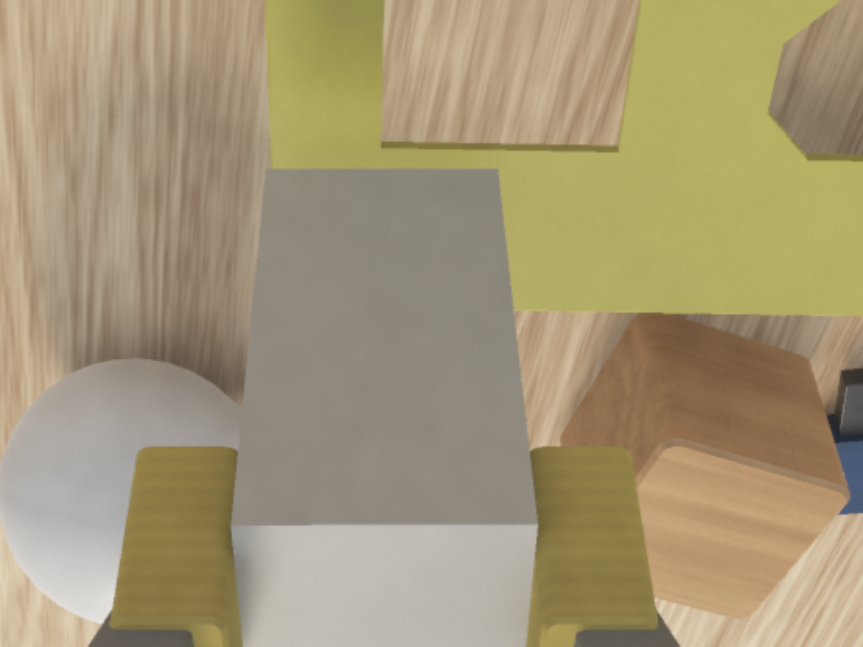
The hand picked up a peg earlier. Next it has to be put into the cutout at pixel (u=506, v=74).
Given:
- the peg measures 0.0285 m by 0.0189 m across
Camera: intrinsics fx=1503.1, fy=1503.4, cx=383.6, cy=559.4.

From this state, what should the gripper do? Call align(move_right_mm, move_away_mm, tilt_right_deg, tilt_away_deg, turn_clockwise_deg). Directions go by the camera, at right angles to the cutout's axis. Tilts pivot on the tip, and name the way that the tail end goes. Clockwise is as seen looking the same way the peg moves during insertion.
align(16.8, -12.8, 0, 2, 1)
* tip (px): (381,235)
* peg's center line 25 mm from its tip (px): (382,355)
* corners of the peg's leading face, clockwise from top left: (265,169), (497,168), (490,296), (273,297)
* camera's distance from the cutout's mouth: 20.1 cm
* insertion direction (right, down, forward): [0.00, -0.73, 0.68]
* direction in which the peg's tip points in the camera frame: [0.00, -0.71, 0.71]
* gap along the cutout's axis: 14.7 mm
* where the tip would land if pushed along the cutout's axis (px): (381,170)
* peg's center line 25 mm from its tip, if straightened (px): (381,361)
